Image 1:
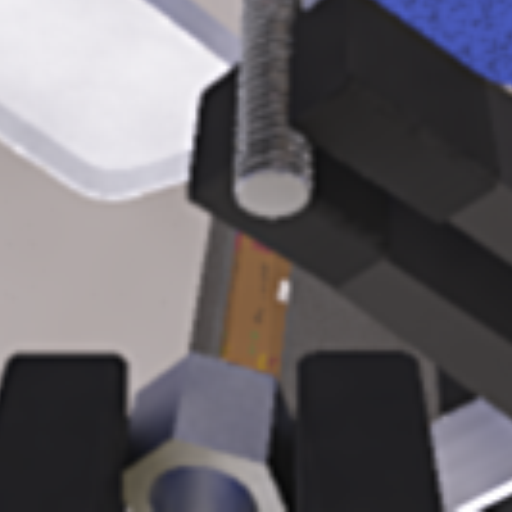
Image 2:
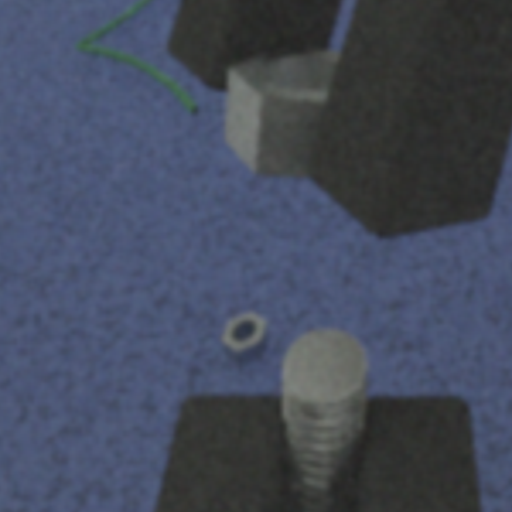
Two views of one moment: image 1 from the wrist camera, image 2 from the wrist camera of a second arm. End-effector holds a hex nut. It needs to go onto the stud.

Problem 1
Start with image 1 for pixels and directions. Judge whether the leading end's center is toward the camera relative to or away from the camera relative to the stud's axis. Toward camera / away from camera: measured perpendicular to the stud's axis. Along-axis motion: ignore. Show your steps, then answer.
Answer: Image 1: leading end at (219, 413), stud at (273, 195)
Image 2: leading end at (303, 147), stud at (325, 362)
Let g be the gap along the axis, d the offset away from image 1's camera, and s the offset to the right in image 1
s ≈ -4.6 mm
In image 1 it looks 15.8 mm out along the axis: 0.86 g + 0.51 d + 0.01 s = 15.8
In image 2 it looks 16.2 mm out along the axis: 0.69 g - 0.43 d - 0.58 s = 16.2
Solving: g = 19.0 mm, d = -1.0 mm
Answer: Toward
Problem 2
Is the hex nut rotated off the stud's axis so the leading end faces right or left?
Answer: Right
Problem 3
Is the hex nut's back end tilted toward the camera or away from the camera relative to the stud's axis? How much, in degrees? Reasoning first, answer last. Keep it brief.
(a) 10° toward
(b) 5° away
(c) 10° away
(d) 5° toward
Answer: If it were straight, the hex nut would be seen about 67° from end-on
It's seen about 57° from end-on
Its back end leans 67 - 57 = 10° toward the camera, so its leading end points away from the camera
Answer: a
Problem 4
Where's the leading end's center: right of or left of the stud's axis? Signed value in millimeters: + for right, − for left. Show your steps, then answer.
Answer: Leading end at (219, 413), stud at (273, 195)
Gap along the axis ≈ 18.9 mm
Pushed straight on, it lands at (228, 190)
Its miss has a component of 45.0 px left
Scale that way ≈ 9.7 px/mm
Offset = 45.0 / 9.7 = 4.6 mm
Answer: -4.6
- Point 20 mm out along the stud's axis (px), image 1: (272, 433)
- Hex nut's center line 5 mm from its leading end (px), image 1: (208, 480)
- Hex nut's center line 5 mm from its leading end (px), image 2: (307, 92)
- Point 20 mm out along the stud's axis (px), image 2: (326, 167)
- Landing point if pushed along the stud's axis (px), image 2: (303, 324)
